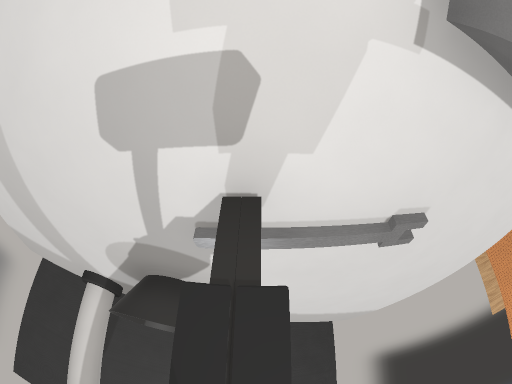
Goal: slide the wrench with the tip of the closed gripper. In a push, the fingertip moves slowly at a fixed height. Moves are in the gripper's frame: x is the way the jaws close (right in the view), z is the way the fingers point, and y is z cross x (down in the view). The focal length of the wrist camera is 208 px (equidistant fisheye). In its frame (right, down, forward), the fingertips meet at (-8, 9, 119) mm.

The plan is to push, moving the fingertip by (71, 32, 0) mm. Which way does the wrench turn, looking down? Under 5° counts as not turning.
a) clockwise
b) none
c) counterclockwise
b

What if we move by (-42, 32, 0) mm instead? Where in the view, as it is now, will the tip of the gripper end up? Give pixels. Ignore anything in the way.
(188, 233)

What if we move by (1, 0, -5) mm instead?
(244, 214)
